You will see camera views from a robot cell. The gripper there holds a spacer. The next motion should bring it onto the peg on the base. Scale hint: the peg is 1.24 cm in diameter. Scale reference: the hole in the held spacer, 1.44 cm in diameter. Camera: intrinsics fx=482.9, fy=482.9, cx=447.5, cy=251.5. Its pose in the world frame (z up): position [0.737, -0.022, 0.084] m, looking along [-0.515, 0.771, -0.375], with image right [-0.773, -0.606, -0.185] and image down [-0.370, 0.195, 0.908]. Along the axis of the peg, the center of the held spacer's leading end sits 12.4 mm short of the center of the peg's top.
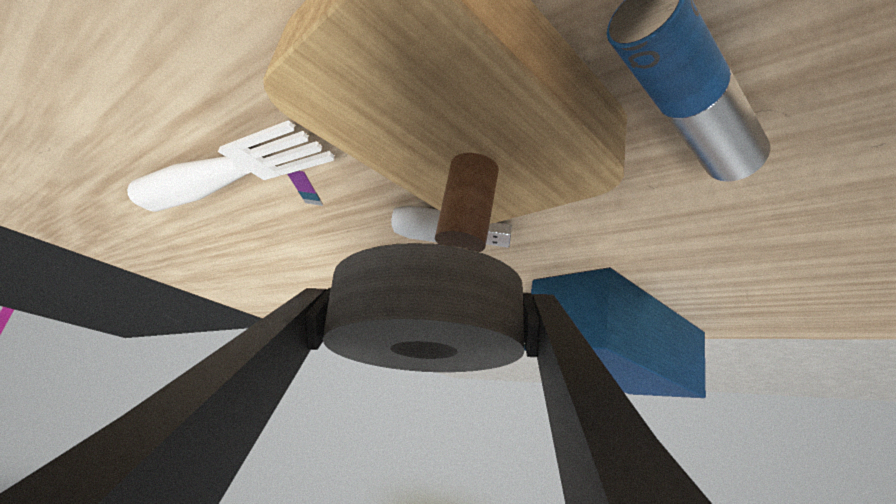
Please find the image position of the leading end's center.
[428, 285]
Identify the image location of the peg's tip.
[460, 242]
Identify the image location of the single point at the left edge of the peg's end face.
[434, 237]
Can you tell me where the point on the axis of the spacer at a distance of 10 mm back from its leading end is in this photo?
[425, 327]
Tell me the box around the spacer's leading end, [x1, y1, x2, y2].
[334, 242, 522, 315]
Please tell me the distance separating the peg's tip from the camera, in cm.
11.5 cm
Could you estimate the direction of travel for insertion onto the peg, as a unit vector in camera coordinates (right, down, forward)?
[0.18, -0.91, 0.38]
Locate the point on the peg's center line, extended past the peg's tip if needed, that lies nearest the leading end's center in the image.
[450, 291]
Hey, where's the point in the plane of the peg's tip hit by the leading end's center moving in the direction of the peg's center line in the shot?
[438, 236]
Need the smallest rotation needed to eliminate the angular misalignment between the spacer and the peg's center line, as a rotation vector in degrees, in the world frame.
[-8, 4, 0]
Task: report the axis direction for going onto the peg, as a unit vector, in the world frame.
[0.00, 0.00, -1.00]
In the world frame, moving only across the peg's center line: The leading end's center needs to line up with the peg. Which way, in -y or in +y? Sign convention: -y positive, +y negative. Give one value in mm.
+1.7
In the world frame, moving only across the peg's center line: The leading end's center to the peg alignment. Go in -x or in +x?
-x
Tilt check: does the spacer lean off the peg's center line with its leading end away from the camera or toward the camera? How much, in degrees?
4° away
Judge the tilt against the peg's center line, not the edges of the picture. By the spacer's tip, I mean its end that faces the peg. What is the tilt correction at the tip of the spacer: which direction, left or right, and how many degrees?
Right, 8°
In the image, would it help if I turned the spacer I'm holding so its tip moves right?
Yes
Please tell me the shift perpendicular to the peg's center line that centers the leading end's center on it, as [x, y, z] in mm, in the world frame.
[-5.1, -1.7, 0.0]
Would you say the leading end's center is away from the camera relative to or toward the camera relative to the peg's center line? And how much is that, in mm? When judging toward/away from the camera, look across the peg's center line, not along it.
1.4 mm toward
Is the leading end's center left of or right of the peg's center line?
Left
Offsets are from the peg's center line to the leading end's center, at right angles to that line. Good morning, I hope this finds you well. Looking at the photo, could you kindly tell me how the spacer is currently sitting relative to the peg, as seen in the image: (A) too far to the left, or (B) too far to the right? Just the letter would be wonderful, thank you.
A
